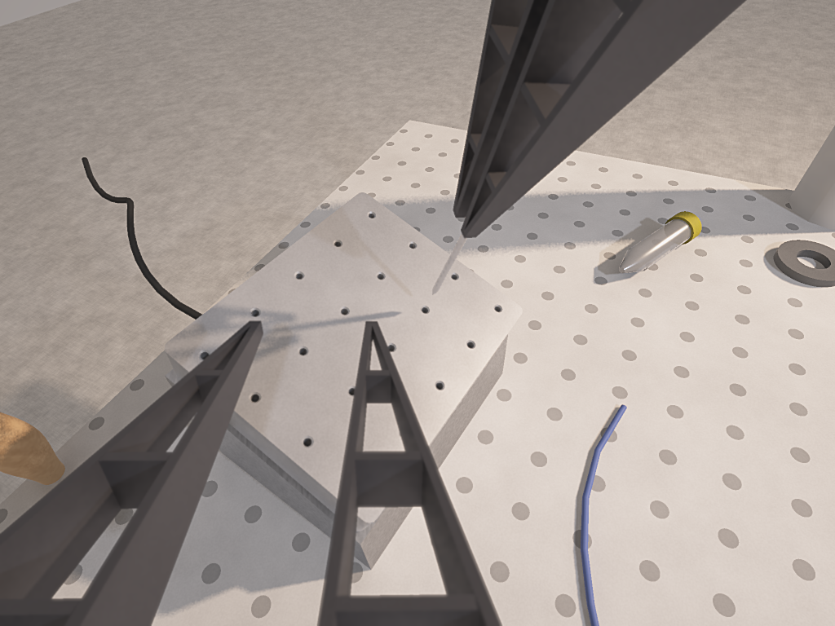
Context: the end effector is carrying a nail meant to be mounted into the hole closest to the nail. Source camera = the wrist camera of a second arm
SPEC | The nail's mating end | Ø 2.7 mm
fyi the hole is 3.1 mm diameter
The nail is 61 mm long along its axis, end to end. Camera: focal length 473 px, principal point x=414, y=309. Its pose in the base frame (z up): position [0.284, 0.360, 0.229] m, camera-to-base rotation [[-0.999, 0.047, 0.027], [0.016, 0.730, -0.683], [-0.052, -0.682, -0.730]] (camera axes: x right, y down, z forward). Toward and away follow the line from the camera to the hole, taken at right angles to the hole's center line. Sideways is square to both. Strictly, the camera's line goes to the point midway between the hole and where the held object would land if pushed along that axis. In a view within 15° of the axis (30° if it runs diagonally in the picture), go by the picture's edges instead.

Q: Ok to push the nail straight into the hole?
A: Yes. It's lined up and straight, so guide it straight in.
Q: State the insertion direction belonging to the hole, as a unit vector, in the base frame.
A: [0.29, -0.20, -0.94]
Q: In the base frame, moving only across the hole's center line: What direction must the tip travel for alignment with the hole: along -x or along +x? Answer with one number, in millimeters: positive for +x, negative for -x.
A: 0.0
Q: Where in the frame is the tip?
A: x=432, y=294
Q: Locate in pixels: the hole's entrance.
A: x=425, y=309
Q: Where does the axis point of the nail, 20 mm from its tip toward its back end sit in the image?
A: x=447, y=267
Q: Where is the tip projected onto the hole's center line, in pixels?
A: x=432, y=295
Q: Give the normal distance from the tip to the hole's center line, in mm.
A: 0.2
